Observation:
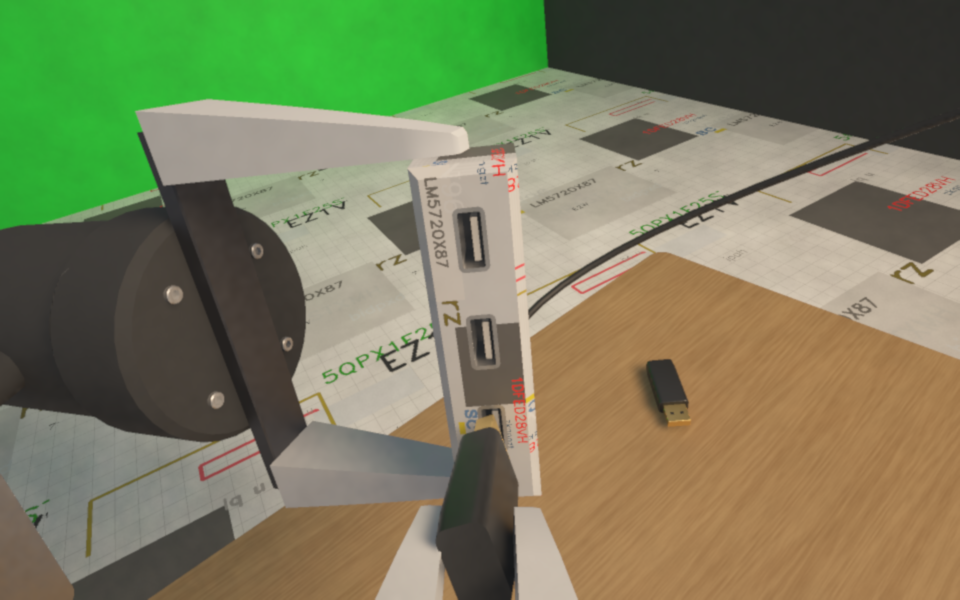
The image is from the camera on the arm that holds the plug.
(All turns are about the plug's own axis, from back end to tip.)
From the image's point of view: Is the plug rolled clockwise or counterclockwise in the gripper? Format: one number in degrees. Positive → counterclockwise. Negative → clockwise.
20
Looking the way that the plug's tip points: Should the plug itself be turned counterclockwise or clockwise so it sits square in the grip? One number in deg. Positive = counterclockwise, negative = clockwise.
-20
